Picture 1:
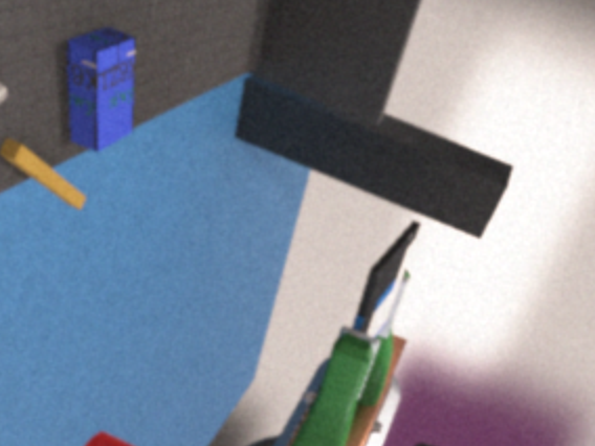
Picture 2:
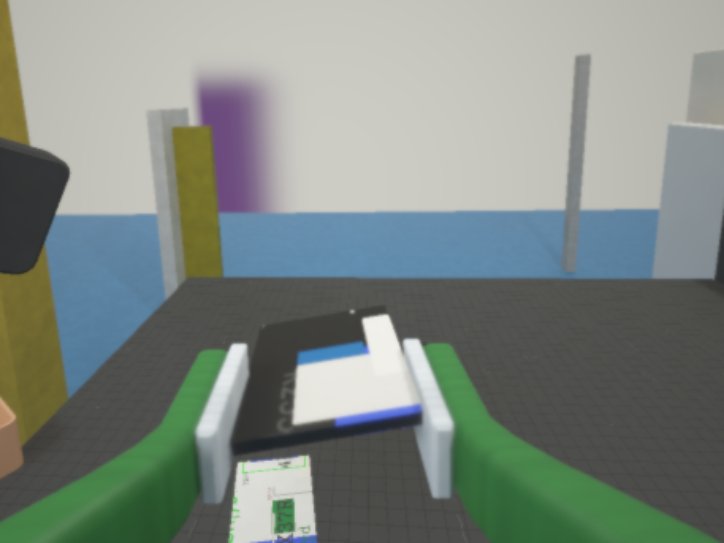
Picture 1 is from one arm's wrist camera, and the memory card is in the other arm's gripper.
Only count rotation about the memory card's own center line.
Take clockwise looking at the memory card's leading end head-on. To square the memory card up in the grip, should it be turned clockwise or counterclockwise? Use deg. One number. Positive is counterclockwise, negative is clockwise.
8
